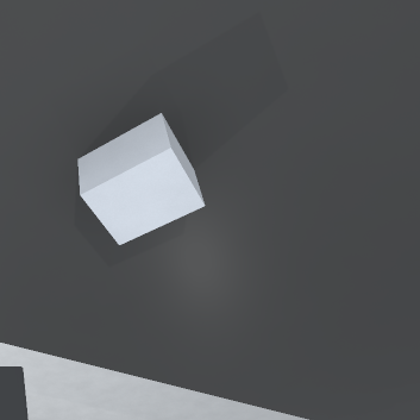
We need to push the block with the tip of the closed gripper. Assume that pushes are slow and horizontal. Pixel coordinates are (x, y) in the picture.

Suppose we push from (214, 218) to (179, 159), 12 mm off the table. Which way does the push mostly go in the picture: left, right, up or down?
up

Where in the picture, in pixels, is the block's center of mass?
(139, 181)

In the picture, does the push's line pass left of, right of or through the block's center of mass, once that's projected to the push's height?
Right of it

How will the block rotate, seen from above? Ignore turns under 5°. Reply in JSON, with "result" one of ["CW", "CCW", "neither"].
{"result": "CCW"}
